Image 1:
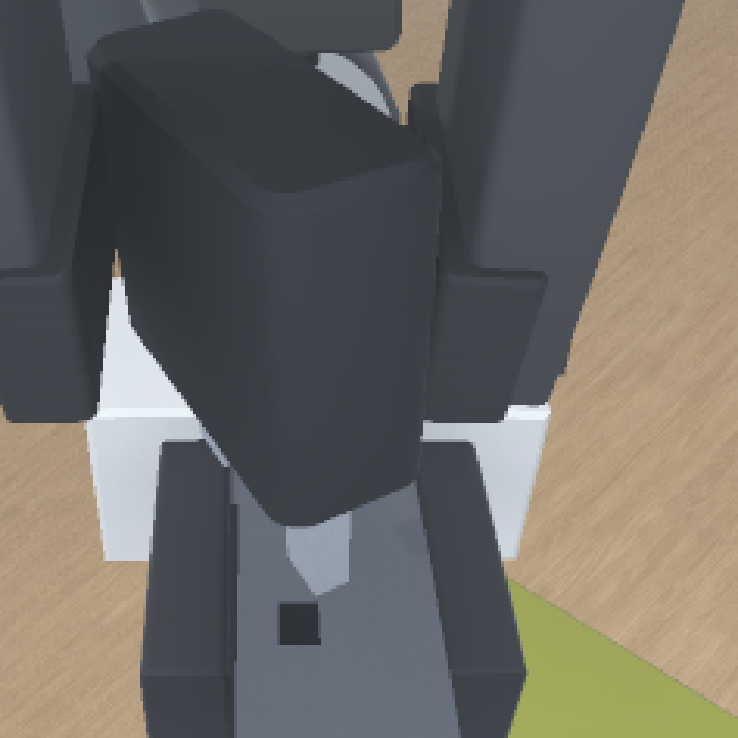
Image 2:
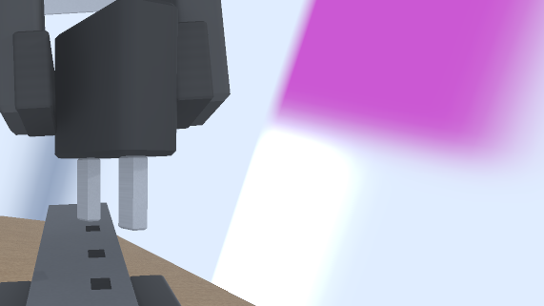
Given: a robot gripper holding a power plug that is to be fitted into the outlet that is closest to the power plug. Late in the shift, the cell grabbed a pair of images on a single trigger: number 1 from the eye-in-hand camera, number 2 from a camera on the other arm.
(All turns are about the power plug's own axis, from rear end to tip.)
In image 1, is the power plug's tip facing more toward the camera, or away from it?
Away
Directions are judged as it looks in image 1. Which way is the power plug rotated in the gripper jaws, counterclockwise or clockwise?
Counterclockwise
